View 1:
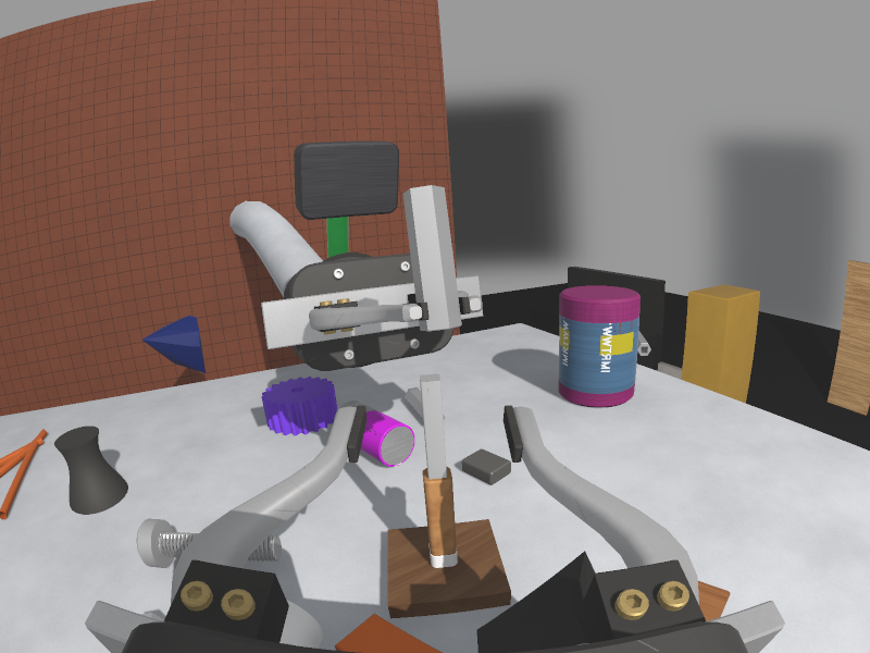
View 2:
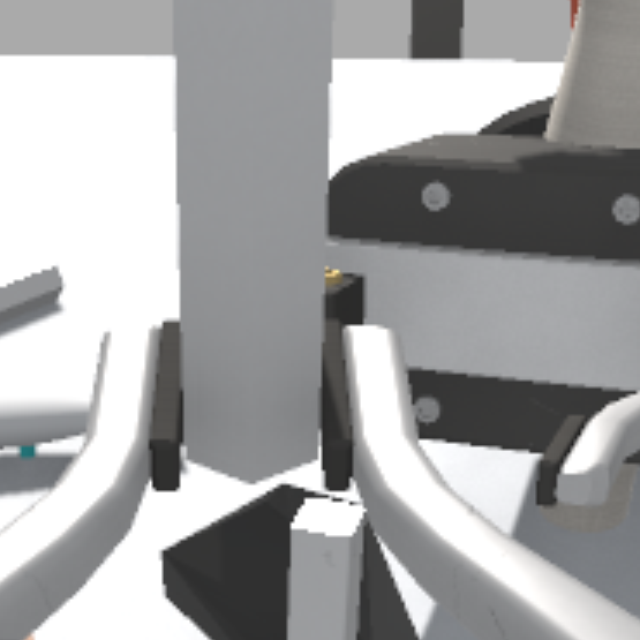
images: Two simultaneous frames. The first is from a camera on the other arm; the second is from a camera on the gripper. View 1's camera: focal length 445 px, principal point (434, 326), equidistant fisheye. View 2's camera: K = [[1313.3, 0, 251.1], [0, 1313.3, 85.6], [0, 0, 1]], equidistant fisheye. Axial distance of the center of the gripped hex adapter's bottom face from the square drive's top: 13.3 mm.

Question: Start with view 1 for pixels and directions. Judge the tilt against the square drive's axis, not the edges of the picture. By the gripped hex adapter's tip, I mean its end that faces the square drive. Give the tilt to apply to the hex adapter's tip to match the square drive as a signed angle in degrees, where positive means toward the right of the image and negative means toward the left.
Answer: -3°
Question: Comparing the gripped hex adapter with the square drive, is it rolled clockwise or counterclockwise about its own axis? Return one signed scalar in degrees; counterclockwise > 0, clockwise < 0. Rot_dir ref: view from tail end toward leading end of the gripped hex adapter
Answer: 19
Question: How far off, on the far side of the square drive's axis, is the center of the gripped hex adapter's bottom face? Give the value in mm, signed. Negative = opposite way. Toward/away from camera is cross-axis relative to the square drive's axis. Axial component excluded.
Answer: 10.1
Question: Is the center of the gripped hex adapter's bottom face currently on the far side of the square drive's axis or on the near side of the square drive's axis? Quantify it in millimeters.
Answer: 10.1 mm to the far side
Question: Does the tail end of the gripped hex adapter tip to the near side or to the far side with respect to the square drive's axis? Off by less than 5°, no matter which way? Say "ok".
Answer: Far side
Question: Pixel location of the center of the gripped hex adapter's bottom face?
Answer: (440, 328)
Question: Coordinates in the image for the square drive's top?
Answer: (429, 377)
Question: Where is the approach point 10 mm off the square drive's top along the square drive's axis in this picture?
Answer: (427, 347)
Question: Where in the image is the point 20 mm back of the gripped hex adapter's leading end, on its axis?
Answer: (433, 268)
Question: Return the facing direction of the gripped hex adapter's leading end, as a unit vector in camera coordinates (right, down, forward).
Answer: [0.12, 0.99, 0.08]
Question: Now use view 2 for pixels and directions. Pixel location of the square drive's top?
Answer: (328, 516)
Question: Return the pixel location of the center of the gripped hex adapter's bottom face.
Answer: (251, 438)
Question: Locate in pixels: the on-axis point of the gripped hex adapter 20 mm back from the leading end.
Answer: (252, 256)
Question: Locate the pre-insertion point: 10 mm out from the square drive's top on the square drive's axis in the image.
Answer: (332, 432)
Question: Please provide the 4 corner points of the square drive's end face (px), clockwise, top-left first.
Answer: (308, 496), (366, 506), (350, 537), (290, 526)
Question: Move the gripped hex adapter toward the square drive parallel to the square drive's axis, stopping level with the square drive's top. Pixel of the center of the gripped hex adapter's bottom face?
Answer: (249, 556)
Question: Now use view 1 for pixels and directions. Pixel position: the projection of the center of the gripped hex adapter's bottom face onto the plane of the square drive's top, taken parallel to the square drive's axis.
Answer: (443, 366)
